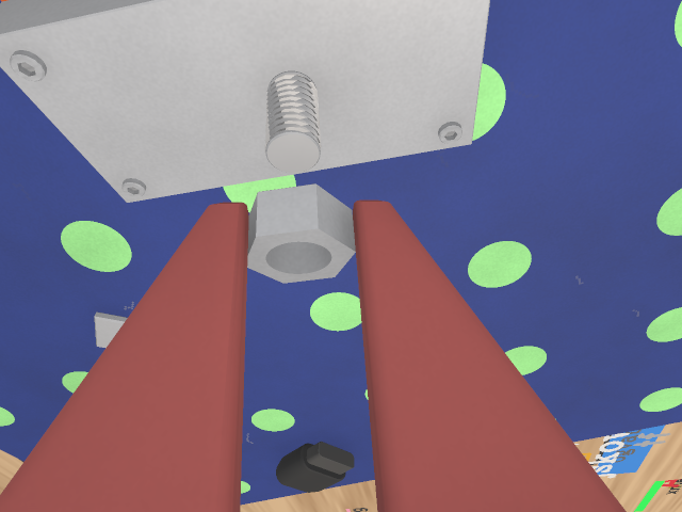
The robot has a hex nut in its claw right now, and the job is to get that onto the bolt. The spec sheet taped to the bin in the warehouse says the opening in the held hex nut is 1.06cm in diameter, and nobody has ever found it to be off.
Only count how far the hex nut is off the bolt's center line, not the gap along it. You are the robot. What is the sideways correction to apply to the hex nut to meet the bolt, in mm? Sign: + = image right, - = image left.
-0.7 mm
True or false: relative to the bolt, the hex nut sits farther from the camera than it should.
True
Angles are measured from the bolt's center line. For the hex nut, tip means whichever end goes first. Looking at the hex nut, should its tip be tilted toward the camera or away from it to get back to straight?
away
